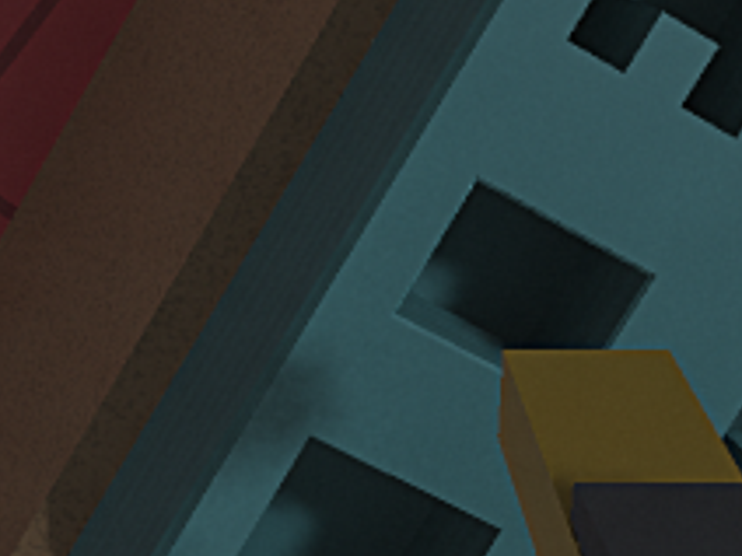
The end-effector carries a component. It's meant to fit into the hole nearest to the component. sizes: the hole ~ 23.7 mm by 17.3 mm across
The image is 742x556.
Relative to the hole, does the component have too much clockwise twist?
No.
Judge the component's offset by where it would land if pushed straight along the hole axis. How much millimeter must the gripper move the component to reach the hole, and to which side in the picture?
2.1 mm to the right
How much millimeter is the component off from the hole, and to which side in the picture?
2.1 mm to the left
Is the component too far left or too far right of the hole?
left
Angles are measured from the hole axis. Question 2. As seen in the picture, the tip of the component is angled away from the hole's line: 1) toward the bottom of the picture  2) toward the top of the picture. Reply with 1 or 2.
2
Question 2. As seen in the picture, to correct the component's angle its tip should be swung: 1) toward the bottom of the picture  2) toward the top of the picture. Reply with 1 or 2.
1
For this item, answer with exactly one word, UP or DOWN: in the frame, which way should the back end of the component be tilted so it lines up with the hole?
UP
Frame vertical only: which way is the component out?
Toward the bottom
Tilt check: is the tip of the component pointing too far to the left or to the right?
right
